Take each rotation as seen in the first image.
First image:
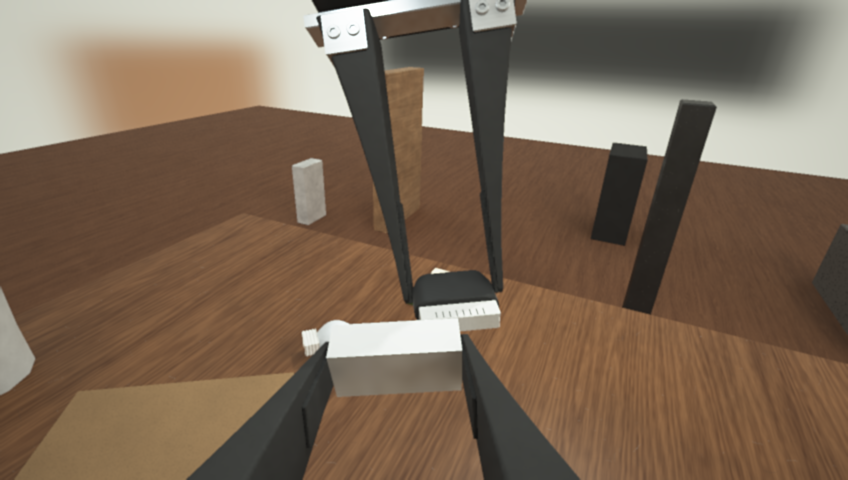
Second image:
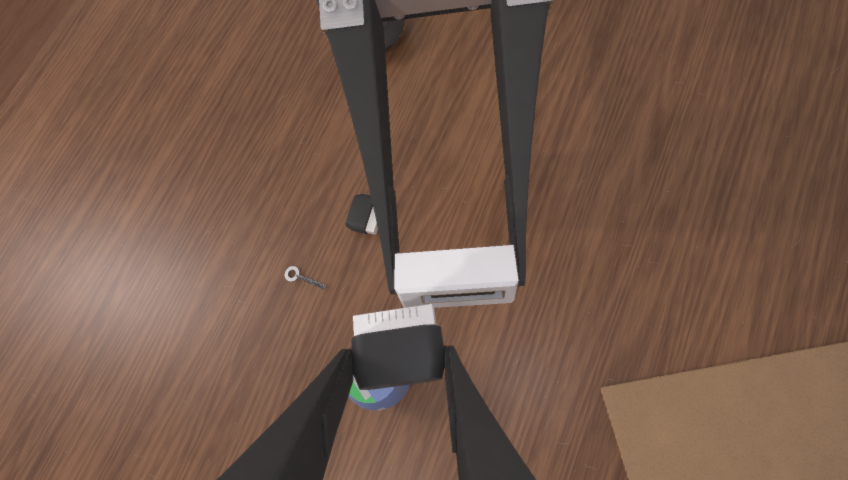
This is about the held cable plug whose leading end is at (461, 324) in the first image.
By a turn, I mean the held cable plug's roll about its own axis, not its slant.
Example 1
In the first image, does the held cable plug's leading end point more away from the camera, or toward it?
toward
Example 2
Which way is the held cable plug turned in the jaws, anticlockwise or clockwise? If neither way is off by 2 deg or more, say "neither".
clockwise
